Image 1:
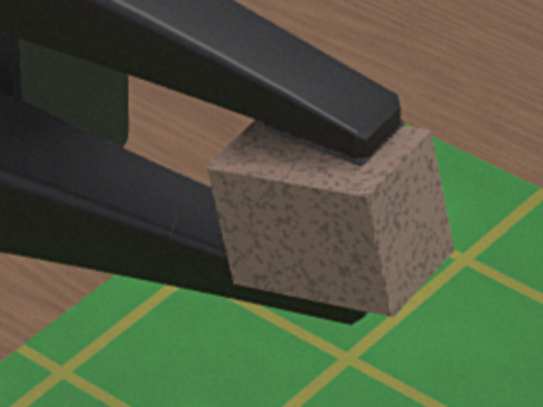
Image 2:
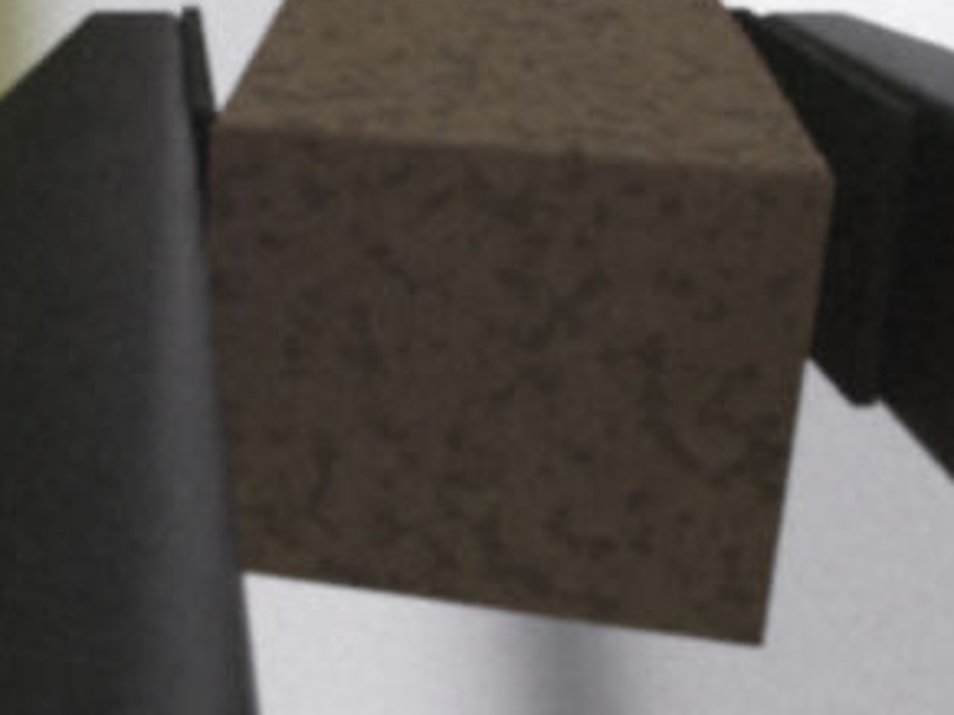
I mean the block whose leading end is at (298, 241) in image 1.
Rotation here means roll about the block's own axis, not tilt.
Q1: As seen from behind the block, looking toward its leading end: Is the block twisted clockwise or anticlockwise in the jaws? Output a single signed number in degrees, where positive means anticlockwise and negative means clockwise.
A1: -12.5

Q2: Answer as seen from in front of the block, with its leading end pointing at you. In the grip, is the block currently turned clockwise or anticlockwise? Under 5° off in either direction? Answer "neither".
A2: Anticlockwise

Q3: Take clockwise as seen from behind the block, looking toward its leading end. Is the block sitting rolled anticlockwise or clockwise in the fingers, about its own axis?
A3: Clockwise

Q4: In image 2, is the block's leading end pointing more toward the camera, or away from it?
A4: Away
